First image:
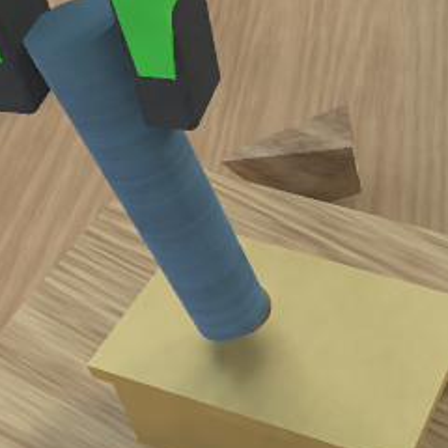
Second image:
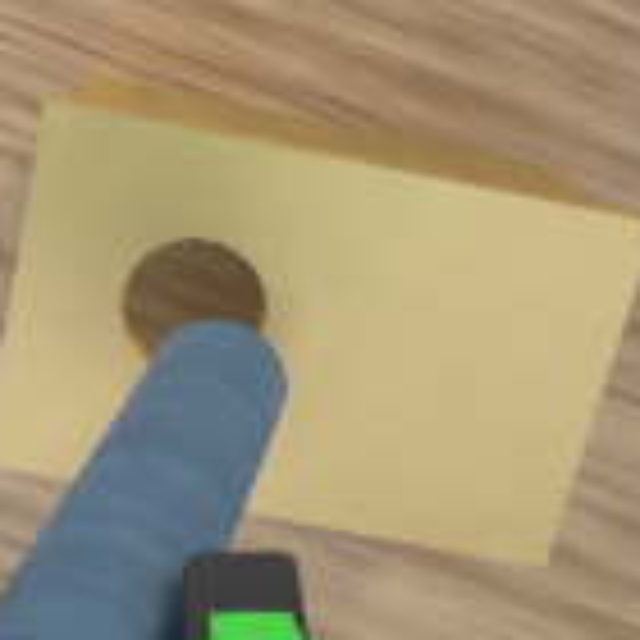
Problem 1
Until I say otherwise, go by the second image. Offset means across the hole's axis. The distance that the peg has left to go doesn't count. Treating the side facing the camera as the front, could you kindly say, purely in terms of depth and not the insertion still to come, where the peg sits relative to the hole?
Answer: Behind it
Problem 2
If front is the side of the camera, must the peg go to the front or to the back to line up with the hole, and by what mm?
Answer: To the front, 8.1 mm.
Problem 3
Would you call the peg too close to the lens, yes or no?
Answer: No
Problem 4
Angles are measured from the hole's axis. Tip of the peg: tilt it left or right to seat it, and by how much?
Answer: Left by 12°
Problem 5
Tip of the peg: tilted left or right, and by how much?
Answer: Right by 12°
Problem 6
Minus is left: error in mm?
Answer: 2.9 mm
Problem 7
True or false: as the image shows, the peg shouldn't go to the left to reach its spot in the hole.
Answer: False
